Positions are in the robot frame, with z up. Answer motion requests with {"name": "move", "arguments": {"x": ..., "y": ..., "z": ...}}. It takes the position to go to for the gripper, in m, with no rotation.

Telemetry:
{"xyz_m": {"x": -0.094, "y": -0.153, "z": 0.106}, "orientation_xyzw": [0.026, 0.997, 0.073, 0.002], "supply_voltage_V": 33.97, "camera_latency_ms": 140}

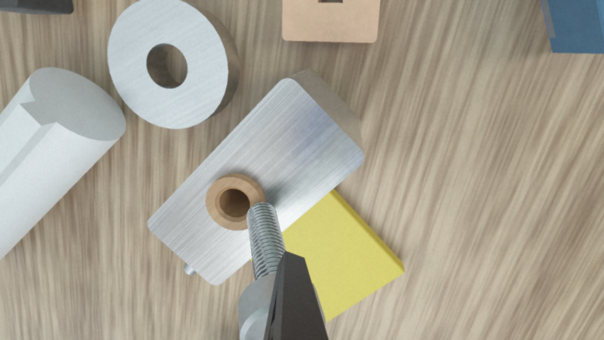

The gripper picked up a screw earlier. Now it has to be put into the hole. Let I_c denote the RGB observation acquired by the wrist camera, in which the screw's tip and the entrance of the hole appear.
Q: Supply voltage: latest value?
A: 33.97 V

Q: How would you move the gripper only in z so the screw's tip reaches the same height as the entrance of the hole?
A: {"name": "move", "arguments": {"x": -0.094, "y": -0.153, "z": 0.104}}

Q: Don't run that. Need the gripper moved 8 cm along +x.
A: {"name": "move", "arguments": {"x": -0.014, "y": -0.153, "z": 0.106}}
